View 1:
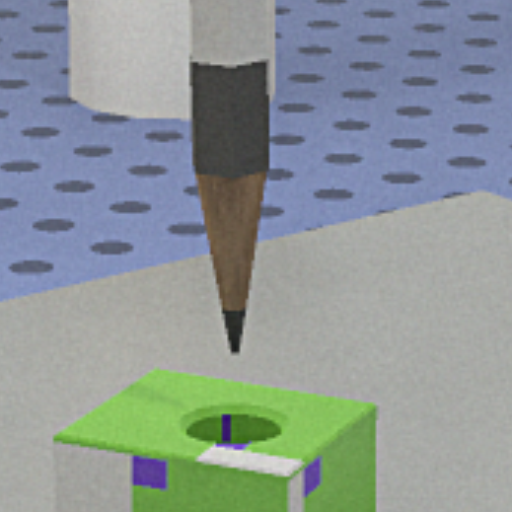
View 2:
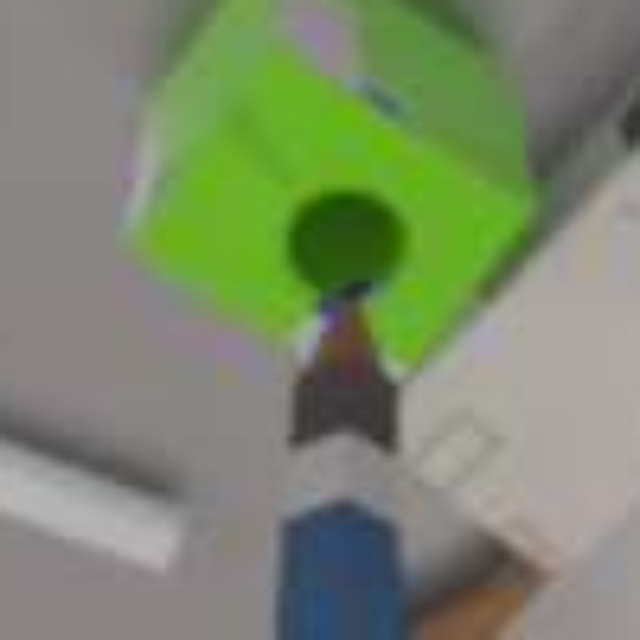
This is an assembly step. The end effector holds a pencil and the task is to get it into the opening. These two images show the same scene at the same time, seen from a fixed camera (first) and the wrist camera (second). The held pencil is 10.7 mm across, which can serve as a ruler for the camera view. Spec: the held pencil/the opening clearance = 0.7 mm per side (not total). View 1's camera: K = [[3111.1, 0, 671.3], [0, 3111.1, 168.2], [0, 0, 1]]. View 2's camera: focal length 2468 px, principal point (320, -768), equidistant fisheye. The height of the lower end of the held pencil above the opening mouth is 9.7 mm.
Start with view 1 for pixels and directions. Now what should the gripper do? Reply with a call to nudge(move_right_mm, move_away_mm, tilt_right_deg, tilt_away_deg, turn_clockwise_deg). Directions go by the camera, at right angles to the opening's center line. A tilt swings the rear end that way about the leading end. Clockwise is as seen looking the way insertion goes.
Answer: nudge(-0.1, 0.0, 1, 1, 0)
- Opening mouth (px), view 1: (233, 423)
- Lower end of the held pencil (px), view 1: (235, 352)
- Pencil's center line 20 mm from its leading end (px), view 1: (231, 203)
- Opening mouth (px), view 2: (346, 248)
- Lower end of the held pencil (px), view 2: (348, 288)
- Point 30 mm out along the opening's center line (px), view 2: (349, 377)
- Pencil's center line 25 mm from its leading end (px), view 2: (344, 405)
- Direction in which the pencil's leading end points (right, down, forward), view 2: [0.02, -0.02, 1.00]
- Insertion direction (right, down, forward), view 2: [0.00, 0.00, 1.00]
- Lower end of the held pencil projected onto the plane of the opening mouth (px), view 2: (347, 249)
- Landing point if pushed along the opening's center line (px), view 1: (234, 423)
